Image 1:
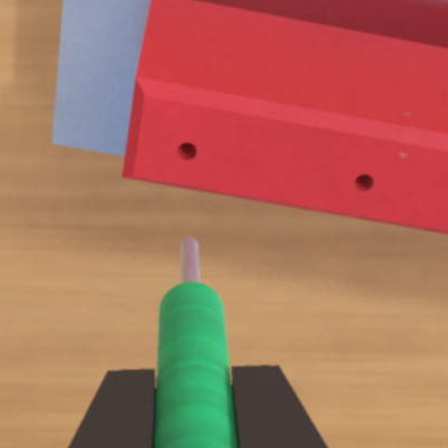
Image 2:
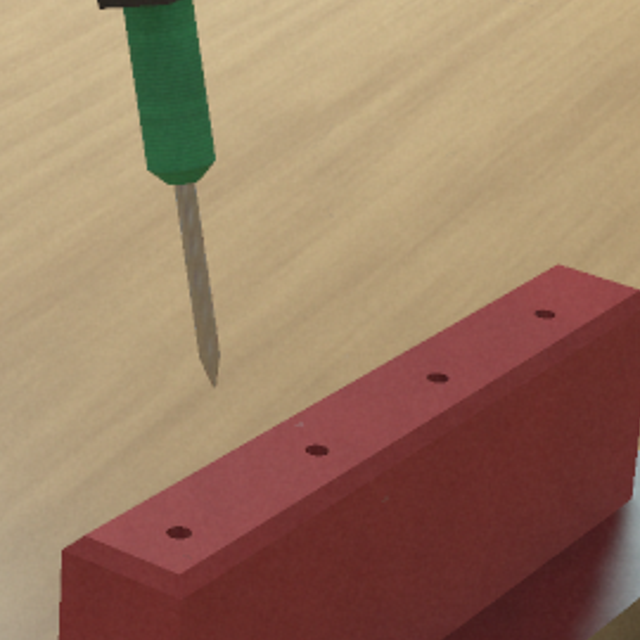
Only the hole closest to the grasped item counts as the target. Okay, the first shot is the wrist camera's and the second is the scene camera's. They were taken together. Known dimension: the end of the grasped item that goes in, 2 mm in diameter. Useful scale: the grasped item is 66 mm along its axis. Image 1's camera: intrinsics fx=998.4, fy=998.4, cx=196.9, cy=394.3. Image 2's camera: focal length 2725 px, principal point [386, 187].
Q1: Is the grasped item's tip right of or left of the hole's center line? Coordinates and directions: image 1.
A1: right
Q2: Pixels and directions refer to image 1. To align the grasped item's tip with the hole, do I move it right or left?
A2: left
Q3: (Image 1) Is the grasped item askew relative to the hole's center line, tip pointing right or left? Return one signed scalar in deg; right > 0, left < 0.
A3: -2
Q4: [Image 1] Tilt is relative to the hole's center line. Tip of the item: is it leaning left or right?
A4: Left.
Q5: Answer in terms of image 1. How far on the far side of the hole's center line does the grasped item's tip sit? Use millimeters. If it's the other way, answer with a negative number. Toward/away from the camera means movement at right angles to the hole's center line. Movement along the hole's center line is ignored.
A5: 2.3
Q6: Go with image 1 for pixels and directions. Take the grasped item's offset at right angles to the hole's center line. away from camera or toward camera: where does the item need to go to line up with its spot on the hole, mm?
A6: toward camera, 2.3 mm
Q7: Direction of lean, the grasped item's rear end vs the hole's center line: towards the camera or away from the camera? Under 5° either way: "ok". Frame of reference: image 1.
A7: towards
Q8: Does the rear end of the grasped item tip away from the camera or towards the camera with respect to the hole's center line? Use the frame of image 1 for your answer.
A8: towards
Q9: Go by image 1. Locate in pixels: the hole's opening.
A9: [187, 151]
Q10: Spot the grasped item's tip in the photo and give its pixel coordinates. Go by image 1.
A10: [189, 236]
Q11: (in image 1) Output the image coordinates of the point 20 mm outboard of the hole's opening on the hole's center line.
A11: [178, 238]
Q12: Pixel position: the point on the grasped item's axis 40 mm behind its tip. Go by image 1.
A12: [194, 399]
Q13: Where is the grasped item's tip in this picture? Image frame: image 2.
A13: [214, 387]
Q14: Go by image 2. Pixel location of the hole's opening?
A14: [179, 532]
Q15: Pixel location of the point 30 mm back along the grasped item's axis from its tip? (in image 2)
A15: [169, 80]
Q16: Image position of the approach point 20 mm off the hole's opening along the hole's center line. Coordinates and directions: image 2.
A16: [189, 346]
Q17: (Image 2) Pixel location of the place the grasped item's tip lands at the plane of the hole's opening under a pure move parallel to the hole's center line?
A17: [205, 534]
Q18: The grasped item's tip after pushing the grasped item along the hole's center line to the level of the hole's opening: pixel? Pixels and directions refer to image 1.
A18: [195, 168]
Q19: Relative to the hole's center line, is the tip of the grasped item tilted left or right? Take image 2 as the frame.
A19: right
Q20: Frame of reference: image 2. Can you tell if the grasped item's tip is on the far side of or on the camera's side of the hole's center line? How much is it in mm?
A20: camera's side, 0.1 mm
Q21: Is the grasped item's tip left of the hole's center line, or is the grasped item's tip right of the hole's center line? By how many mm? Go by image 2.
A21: right, 2.6 mm
